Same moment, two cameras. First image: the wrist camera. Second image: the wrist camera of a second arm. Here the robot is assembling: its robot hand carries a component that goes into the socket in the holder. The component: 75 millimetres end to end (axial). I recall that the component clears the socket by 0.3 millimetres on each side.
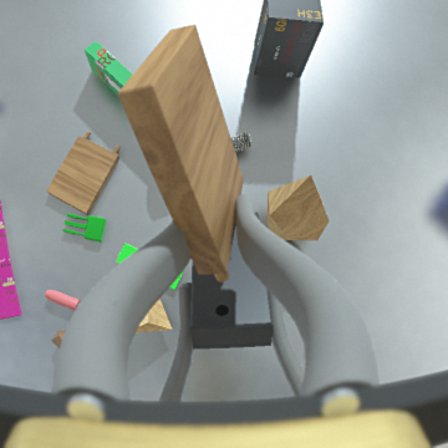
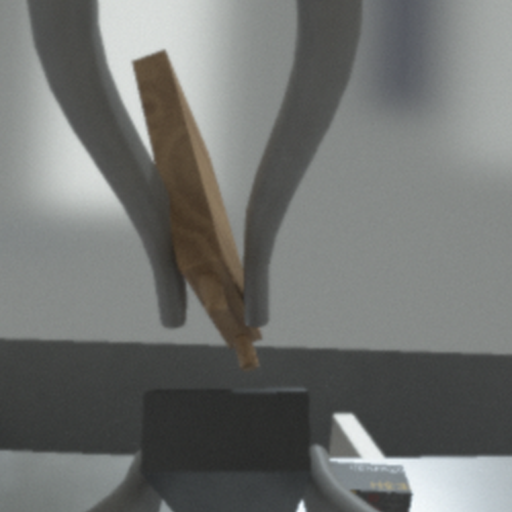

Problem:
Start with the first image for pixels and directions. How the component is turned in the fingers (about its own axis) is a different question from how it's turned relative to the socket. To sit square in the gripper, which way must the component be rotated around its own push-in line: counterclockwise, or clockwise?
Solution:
It must be rotated counterclockwise, by 10 degrees.
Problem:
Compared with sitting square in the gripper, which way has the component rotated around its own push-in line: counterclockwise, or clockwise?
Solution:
It has rotated clockwise, by 10 degrees.
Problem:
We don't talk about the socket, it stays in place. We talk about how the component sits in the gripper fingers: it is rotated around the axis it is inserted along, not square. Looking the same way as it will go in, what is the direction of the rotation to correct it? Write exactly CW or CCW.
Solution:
CCW
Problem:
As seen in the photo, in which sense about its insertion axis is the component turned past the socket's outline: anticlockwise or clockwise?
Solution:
clockwise
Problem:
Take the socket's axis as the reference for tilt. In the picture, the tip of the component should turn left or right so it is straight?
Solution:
left
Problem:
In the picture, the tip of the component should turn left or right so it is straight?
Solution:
left
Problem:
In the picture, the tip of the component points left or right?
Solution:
right
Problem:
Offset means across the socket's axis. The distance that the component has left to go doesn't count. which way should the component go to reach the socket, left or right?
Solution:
left
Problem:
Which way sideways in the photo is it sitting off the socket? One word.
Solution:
right
